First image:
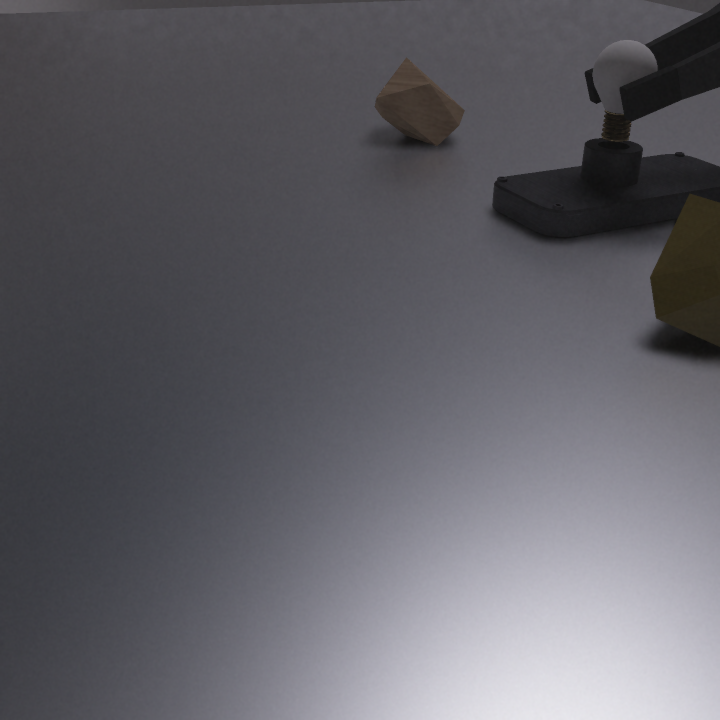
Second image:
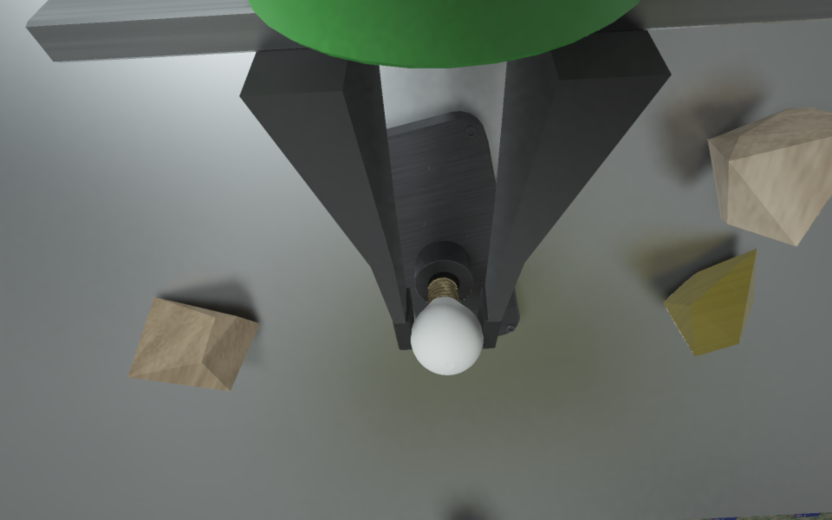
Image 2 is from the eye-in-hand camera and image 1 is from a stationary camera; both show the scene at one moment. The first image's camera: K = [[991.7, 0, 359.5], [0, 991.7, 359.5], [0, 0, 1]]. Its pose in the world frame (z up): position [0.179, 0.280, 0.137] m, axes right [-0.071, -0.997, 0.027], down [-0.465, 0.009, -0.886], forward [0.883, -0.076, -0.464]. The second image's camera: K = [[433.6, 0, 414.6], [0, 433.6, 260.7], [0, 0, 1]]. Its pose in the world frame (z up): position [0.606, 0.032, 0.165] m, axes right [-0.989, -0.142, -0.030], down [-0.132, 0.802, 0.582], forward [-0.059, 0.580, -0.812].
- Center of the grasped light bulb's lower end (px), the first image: (615, 138)
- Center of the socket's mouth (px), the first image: (613, 145)
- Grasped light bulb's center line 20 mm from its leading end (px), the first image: (622, 90)
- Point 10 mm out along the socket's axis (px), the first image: (617, 121)
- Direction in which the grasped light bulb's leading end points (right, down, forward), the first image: [-0.02, 0.87, 0.50]
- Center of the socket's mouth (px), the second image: (443, 284)
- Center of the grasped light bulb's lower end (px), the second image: (442, 288)
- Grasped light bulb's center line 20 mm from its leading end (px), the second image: (445, 323)
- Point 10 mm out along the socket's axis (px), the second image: (444, 300)
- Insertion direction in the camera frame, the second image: [0.03, -0.58, 0.81]
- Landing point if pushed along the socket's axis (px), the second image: (442, 283)
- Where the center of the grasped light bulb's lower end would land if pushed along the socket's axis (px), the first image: (614, 144)
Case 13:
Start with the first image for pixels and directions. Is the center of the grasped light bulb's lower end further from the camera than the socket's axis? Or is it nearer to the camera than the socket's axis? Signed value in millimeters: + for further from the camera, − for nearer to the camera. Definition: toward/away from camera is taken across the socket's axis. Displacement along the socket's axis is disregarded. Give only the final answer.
0.7
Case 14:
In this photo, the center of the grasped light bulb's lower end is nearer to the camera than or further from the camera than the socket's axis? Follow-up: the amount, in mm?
Further, 0.7 mm
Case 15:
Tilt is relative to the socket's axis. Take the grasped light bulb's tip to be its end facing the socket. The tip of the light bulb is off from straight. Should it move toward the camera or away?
toward
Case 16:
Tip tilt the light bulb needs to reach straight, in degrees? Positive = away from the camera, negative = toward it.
-2°
